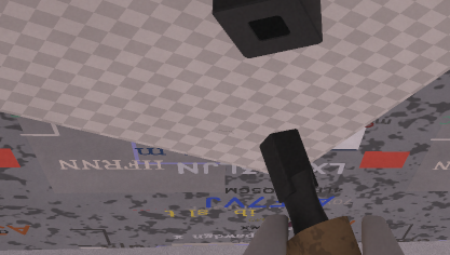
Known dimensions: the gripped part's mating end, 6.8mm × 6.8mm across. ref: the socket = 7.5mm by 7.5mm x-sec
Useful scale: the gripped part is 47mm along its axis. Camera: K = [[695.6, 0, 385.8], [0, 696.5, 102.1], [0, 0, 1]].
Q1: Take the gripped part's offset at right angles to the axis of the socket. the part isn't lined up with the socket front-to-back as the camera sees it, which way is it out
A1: back, away from the camera

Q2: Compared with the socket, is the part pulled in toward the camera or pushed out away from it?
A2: Pushed out

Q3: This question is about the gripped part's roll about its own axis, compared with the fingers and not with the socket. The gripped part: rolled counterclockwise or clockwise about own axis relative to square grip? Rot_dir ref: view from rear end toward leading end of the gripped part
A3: clockwise

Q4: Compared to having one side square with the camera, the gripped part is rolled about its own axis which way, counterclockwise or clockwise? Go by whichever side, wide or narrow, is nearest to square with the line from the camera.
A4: clockwise

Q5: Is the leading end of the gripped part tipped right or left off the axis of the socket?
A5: left

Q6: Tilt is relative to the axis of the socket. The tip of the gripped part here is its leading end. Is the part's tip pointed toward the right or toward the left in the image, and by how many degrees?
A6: Toward the left, 18°

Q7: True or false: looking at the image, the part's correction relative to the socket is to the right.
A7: False

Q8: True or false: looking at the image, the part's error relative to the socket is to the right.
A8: True

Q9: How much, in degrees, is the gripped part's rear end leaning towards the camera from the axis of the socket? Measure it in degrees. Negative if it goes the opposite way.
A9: -10

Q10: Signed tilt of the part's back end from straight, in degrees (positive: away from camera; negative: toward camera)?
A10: +10°

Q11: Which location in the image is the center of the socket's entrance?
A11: (269, 28)

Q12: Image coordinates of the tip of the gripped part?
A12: (278, 137)

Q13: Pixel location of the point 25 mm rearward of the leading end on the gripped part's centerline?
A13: (318, 248)

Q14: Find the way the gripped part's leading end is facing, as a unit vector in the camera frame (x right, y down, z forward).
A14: [-0.37, -0.89, 0.27]

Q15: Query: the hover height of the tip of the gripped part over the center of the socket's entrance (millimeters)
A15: 24.9 mm

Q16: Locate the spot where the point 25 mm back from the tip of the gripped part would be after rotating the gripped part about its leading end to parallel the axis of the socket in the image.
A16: (279, 251)

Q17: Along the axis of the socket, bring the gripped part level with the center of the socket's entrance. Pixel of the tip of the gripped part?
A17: (276, 41)

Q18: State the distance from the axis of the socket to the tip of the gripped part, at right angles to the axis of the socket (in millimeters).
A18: 5.0 mm
